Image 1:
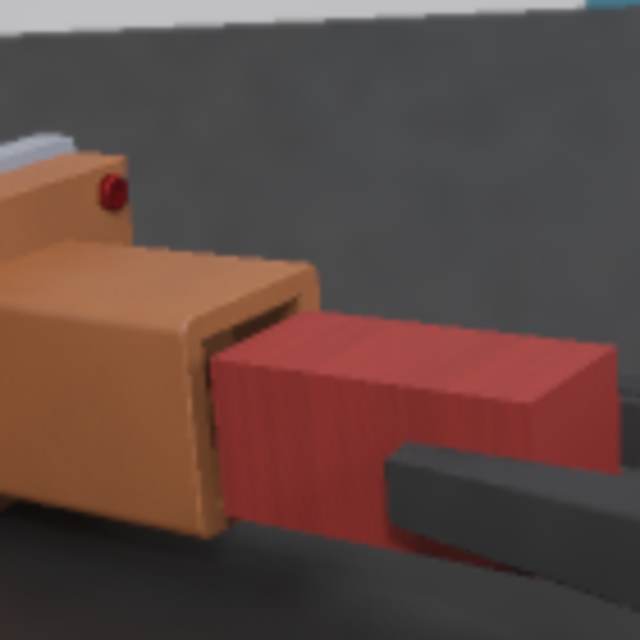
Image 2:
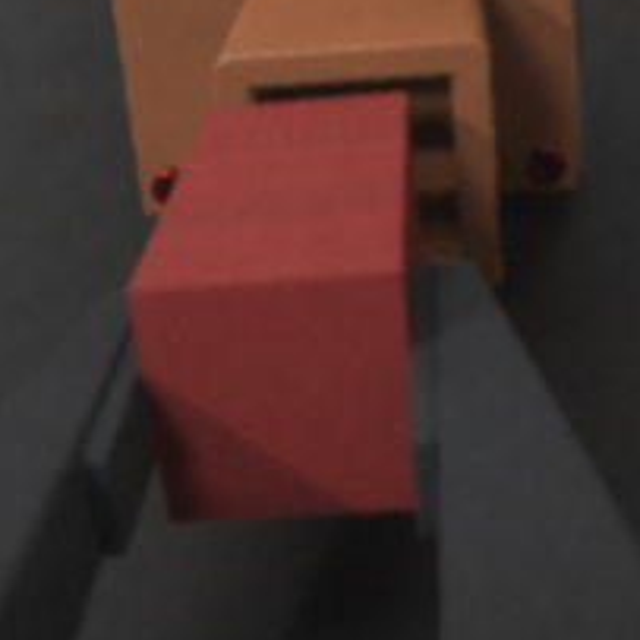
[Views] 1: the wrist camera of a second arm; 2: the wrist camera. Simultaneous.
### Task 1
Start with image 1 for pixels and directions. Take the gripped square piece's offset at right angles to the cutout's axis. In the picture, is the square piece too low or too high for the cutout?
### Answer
It's too low in the picture.
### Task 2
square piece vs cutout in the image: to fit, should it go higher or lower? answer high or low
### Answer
high
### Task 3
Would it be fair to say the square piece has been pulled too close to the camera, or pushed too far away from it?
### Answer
pulled
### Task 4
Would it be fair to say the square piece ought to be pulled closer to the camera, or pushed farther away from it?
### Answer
pushed
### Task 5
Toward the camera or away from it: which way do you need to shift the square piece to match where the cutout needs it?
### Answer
Away
